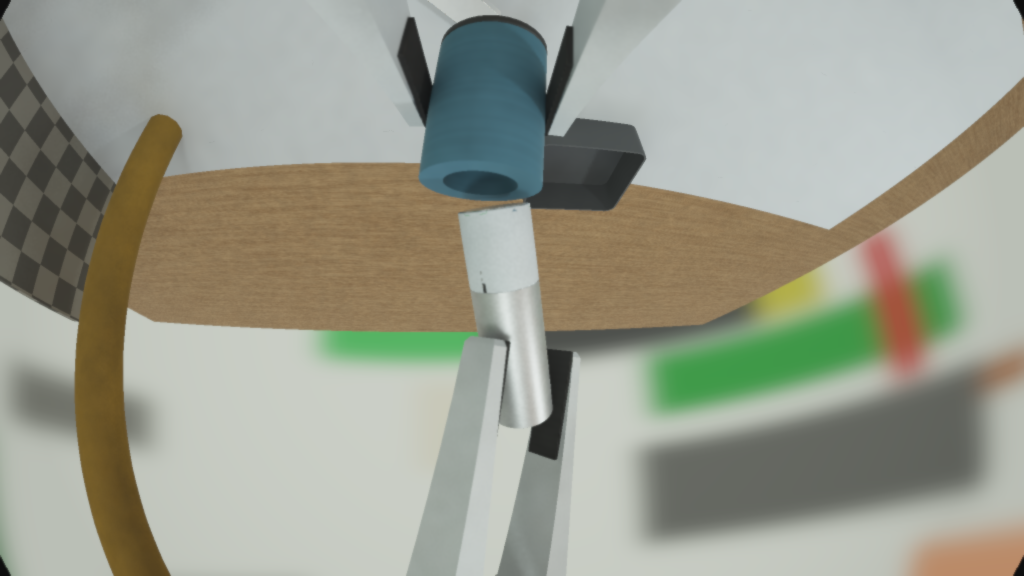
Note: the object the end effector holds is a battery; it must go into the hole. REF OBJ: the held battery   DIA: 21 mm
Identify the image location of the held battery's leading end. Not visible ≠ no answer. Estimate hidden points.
x=493, y=206
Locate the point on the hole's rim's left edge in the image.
x=442, y=181
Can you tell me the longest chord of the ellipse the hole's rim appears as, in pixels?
75 px
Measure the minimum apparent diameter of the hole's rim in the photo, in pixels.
24 px
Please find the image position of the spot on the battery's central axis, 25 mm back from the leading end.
x=505, y=289
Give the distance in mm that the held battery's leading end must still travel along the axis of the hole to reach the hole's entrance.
5.5 mm
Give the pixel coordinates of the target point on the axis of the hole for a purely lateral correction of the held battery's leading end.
x=478, y=202
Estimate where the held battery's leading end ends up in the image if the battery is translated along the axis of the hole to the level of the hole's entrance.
x=494, y=188
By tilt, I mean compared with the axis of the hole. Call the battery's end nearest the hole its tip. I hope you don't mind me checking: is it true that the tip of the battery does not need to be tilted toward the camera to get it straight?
Yes
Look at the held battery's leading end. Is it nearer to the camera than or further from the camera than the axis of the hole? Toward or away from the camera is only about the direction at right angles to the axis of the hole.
further
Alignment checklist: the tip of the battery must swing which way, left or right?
right
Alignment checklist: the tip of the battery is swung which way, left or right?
left
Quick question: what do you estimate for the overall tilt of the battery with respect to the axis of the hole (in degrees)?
21°
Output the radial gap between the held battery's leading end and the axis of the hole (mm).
5.6 mm
